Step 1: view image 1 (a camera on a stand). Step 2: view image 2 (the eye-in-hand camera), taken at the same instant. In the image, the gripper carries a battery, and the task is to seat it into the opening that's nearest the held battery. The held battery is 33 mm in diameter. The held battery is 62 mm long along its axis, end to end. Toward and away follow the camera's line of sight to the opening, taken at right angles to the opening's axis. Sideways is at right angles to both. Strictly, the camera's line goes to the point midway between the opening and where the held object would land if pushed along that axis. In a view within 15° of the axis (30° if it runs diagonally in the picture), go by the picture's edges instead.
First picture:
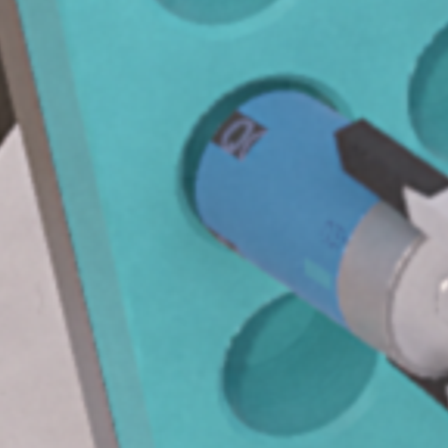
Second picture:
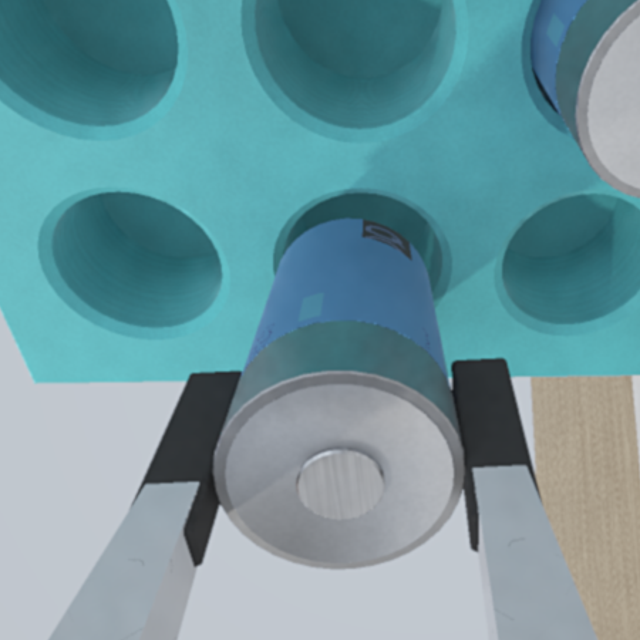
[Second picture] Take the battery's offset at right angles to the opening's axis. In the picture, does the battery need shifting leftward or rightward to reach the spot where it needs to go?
It needs shifting rightward.
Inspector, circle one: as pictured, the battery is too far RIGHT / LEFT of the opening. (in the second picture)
Left
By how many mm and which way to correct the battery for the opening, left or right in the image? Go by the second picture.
2.0 mm right
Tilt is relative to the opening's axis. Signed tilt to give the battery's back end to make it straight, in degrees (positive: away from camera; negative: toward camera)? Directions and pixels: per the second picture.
+12°
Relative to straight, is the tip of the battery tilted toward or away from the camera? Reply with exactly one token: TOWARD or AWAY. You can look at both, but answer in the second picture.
AWAY
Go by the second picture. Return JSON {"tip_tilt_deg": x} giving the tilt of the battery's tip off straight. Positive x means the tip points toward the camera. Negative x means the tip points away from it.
{"tip_tilt_deg": -12}
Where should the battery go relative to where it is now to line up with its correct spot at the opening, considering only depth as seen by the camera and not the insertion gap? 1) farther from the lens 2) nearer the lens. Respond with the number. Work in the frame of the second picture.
2
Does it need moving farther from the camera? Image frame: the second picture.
No.
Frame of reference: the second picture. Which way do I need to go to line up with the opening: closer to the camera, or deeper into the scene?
Closer to the camera.
